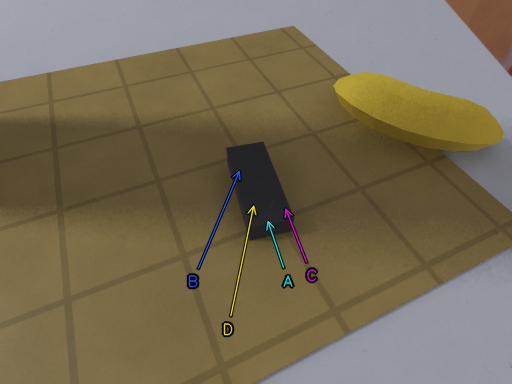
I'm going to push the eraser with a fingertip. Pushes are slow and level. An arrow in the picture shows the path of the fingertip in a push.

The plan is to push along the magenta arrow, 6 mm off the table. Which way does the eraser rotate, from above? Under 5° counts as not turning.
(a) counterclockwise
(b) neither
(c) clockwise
a

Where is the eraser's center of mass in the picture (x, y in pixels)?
(256, 187)
